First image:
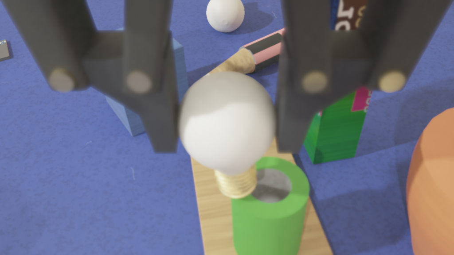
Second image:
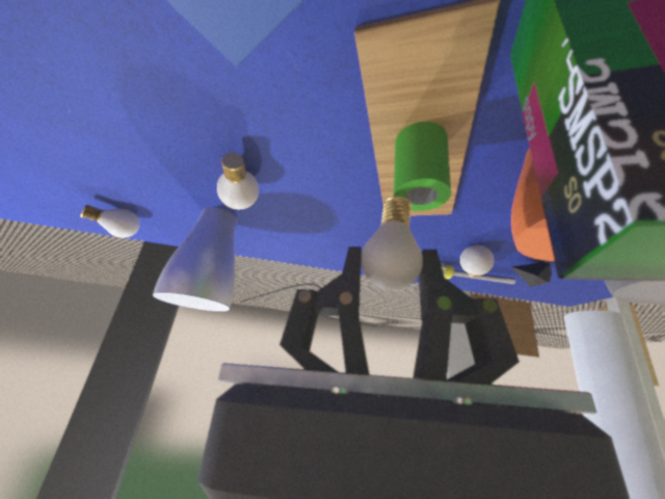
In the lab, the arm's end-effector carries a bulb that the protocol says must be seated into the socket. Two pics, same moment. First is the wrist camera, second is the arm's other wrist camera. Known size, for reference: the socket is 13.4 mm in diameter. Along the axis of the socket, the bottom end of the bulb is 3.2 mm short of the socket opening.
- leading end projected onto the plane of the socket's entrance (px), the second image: [398, 196]
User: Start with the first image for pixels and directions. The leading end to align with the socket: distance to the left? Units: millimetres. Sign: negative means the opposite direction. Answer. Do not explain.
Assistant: -9.7
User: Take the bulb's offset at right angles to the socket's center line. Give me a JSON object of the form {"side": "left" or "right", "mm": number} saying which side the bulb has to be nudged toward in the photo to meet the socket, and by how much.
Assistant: {"side": "right", "mm": 9.7}
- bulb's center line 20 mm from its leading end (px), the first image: [229, 138]
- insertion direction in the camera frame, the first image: [0.04, 0.73, 0.68]
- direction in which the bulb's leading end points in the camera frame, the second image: [0.18, -0.93, 0.32]
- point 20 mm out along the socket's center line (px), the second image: [422, 237]
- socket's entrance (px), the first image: [269, 185]
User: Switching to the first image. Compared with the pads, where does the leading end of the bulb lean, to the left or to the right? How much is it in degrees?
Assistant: 6° right
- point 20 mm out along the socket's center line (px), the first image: [271, 138]
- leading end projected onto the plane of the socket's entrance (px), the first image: [237, 188]
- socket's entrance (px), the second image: [421, 196]
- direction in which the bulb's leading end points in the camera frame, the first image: [0.11, 0.67, 0.73]
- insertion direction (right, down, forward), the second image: [0.11, -0.91, 0.40]
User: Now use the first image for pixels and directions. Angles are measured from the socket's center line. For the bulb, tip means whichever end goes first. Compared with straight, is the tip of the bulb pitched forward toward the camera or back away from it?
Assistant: The tip is pitched back away from the camera.
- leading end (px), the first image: [237, 181]
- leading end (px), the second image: [397, 202]
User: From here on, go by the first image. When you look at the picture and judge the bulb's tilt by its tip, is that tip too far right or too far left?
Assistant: The tip is too far right.
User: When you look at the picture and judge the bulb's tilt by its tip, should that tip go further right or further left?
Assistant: The tip should go further left.
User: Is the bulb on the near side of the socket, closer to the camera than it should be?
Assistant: Yes
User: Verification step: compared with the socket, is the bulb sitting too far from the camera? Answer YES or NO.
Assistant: NO
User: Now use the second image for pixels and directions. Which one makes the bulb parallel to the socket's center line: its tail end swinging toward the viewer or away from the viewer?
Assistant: toward
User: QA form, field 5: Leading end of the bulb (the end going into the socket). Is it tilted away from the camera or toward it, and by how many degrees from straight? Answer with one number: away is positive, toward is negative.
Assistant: -4°
